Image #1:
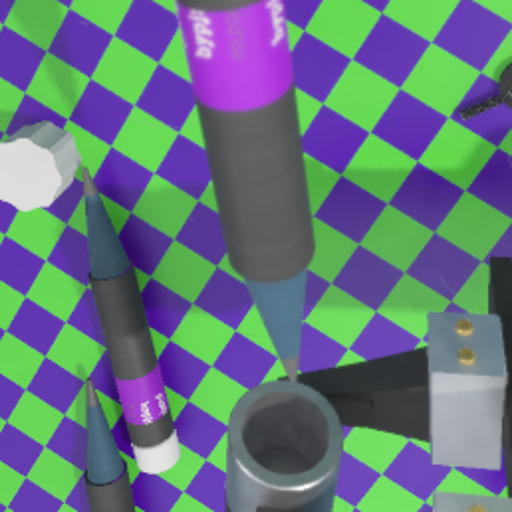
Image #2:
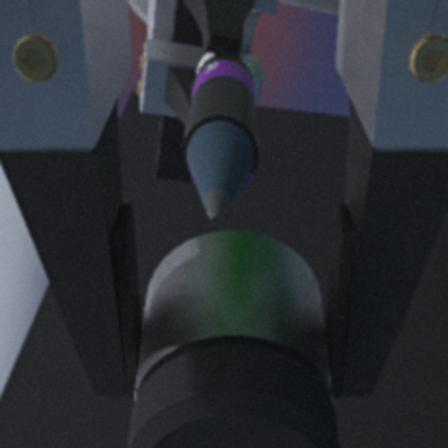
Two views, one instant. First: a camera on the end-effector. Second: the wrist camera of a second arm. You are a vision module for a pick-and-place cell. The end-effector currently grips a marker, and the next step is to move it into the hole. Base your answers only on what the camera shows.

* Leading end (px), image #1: (292, 378)
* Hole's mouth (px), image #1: (285, 431)
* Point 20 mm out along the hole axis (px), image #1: (290, 378)
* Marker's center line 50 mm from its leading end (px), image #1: (263, 201)
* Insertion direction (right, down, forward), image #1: [-0.01, 0.83, 0.56]
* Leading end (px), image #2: (216, 220)
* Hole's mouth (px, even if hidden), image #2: (233, 306)
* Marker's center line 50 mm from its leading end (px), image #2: (221, 140)
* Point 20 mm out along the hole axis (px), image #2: (233, 237)
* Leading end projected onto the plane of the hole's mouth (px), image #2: (213, 304)
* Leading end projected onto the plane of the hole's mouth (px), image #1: (286, 444)
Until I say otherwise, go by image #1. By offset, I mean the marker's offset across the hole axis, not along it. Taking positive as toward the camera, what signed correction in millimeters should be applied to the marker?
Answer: -3.1 mm
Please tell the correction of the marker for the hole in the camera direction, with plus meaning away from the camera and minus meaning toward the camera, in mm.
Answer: +3.1 mm
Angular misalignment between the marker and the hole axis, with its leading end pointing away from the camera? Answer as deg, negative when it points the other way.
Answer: -1
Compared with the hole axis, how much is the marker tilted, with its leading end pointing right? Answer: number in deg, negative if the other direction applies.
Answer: 10
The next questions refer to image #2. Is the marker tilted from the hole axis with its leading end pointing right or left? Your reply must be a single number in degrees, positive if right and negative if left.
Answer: -1
